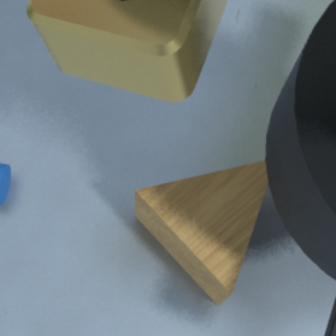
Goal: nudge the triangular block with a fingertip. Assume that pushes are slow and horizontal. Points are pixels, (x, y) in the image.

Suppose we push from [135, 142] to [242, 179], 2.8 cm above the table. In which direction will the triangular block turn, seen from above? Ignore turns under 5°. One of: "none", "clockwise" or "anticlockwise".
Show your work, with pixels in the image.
In the image, it goes mostly right.
The center of mass is at [208, 225]. Projected to the push's height, it's at [211, 220].
The push's line passes above the center of mass.
Pushing right, above the center of mass, turns it clockwise.
Answer: clockwise
